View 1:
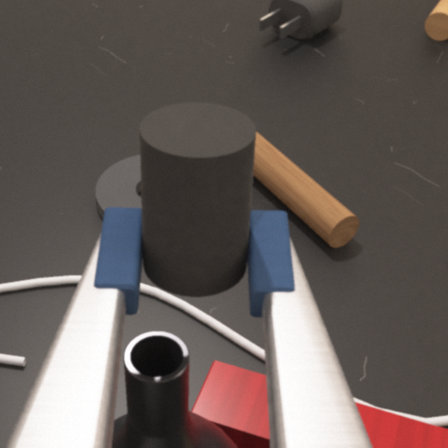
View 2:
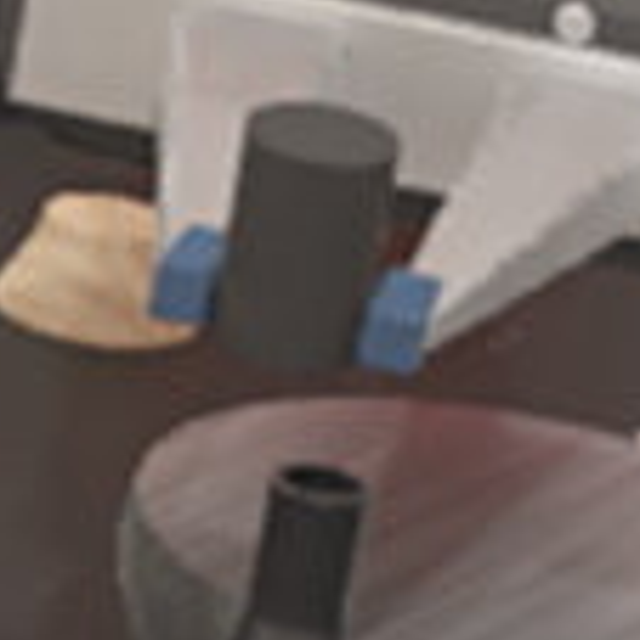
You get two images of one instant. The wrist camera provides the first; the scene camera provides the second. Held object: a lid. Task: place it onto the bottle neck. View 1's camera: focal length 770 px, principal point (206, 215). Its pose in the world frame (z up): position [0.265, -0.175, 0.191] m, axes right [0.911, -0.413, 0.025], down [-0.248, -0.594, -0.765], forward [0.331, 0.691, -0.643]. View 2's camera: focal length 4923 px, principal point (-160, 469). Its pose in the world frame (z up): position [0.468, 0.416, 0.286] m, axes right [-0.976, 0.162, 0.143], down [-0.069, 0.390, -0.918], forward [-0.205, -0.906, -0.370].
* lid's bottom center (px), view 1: (194, 264)
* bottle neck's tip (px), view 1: (156, 355)
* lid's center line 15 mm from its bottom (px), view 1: (196, 190)
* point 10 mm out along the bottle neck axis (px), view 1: (155, 317)
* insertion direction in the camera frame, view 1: [-0.03, 0.77, 0.64]
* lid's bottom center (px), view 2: (285, 341)
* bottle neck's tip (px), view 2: (321, 480)
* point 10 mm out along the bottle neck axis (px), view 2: (337, 401)
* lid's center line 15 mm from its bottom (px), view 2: (306, 223)
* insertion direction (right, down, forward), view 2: [-0.14, 0.92, 0.37]
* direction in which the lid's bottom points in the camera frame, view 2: [-0.12, 0.88, 0.46]
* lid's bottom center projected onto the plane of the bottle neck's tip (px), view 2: (258, 483)
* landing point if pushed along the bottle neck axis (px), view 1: (193, 333)
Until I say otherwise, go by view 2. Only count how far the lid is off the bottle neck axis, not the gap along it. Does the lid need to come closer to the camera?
No.
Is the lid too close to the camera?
Yes.
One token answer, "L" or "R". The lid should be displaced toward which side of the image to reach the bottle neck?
R
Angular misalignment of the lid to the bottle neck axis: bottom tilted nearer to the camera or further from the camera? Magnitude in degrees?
further, 5.5°
